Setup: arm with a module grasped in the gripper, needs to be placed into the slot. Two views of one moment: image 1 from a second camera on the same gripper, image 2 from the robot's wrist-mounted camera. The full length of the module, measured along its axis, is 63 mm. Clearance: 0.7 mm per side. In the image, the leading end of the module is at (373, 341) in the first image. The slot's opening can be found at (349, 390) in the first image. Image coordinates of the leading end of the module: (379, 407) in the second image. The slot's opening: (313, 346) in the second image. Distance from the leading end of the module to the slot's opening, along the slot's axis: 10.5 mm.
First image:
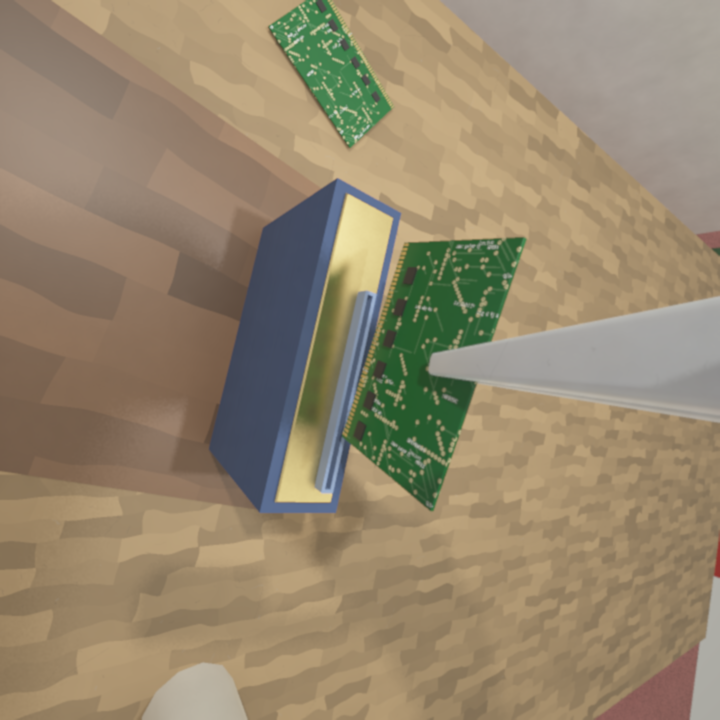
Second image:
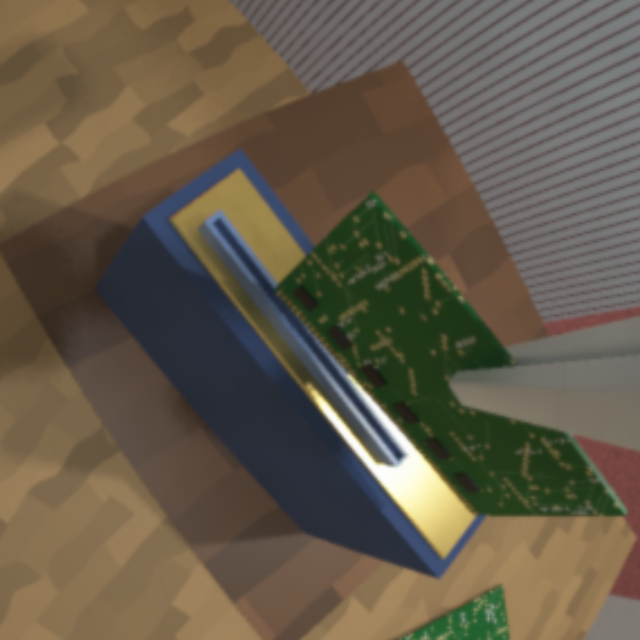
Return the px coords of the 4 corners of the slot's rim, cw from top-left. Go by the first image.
(367, 296), (372, 298), (330, 487), (325, 487)

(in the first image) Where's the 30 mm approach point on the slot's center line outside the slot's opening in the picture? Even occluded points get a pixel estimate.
(387, 400)

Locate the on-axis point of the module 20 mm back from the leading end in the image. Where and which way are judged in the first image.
(399, 350)

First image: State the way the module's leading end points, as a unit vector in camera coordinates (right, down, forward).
[-0.50, -0.22, 0.84]

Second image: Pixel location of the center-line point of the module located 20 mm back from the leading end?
(414, 397)

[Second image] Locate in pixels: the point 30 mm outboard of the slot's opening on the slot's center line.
(368, 334)

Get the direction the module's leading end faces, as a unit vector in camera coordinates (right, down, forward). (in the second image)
[-0.40, 0.20, 0.90]

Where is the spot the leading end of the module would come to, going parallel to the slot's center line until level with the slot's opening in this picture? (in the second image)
(361, 407)

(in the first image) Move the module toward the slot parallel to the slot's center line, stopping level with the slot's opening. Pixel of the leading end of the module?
(361, 340)

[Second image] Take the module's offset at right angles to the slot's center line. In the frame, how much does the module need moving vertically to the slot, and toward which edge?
20 mm, toward the top edge

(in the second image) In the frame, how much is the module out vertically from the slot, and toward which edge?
20 mm, toward the bottom edge

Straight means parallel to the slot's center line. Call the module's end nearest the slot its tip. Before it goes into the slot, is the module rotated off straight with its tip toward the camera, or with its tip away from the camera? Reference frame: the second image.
It's rotated with its tip away from the camera.

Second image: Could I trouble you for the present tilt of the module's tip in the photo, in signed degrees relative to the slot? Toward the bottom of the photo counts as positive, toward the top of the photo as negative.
+7°

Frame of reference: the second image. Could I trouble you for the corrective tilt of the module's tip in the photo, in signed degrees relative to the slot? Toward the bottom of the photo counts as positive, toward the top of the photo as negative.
-7°

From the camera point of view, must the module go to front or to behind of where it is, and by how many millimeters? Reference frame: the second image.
To front, 14 mm

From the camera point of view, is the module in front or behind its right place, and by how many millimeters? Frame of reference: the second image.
Behind, 14 mm

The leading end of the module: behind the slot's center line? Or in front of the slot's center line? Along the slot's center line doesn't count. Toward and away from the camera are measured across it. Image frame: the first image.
behind

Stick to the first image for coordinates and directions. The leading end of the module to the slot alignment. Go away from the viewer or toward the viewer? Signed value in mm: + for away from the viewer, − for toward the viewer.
-2

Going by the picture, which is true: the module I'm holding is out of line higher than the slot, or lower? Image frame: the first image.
higher
